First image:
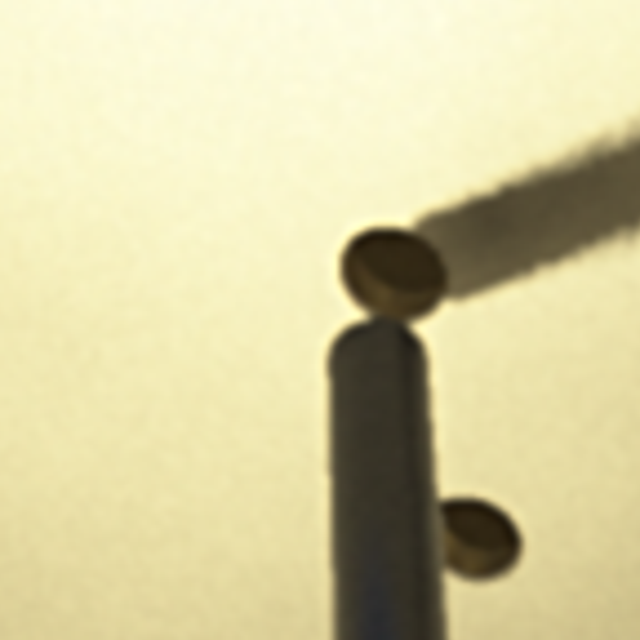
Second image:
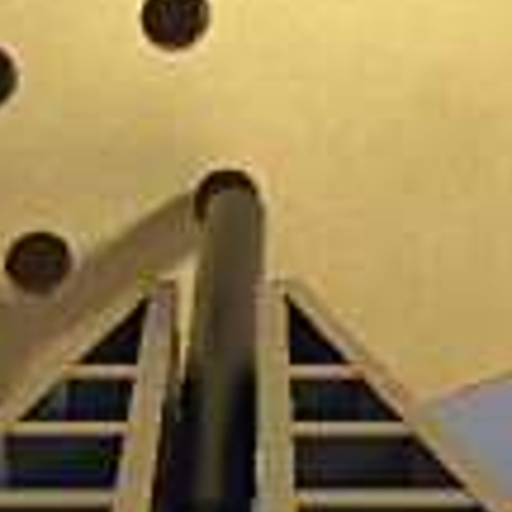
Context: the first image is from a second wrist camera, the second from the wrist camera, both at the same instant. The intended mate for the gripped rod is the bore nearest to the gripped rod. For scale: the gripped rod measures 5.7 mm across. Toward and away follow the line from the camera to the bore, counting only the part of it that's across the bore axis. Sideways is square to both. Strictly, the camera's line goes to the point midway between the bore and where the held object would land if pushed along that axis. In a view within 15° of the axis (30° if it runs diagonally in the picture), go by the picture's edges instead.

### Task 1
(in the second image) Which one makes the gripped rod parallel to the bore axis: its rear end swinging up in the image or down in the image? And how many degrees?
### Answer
Up, 1°
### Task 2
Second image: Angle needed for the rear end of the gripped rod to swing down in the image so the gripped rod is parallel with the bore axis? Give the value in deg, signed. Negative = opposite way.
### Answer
-1
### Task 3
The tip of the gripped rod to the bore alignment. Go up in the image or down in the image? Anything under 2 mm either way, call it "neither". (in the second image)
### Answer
neither
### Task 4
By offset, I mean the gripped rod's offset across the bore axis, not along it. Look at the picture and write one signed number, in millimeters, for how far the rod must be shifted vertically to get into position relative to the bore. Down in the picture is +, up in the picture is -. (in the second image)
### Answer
+0.6 mm
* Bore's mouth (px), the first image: [393, 275]
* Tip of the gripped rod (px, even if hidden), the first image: [377, 353]
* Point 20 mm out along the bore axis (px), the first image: [296, 482]
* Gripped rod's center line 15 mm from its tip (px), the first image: [384, 514]
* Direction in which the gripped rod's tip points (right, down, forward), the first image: [-0.04, -0.68, 0.73]
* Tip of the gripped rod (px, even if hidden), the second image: [235, 216]
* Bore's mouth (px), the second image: [226, 201]
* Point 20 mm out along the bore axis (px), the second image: [285, 268]
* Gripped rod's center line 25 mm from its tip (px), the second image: [226, 316]
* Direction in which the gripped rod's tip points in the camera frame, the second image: [0.04, -0.28, 0.96]
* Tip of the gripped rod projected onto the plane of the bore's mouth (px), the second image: [217, 195]
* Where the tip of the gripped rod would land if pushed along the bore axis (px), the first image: [407, 287]
